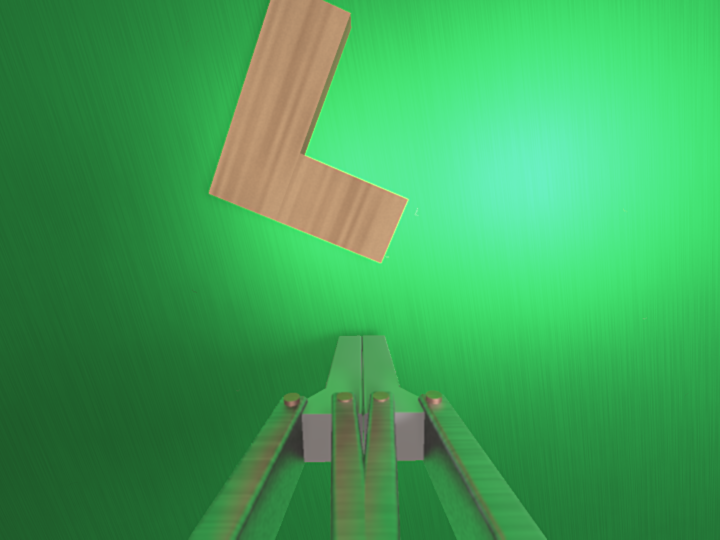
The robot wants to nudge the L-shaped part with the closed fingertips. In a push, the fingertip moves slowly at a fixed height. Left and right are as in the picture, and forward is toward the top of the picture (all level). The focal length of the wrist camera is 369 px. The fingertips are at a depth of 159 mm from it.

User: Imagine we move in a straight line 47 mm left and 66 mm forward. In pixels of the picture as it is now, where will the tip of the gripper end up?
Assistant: (243, 195)

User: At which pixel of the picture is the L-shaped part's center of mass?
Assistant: (303, 148)

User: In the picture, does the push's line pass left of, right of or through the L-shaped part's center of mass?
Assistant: Left of it

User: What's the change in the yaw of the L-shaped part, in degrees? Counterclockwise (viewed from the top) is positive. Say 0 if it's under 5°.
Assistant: -10
